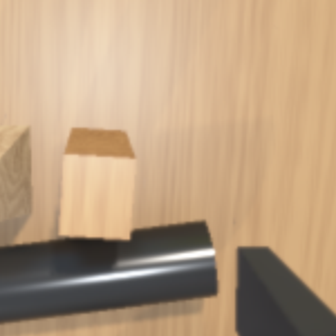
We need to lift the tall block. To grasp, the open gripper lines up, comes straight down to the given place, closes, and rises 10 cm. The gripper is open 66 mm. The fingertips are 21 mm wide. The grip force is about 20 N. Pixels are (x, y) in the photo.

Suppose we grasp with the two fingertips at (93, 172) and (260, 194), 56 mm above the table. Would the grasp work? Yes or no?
No
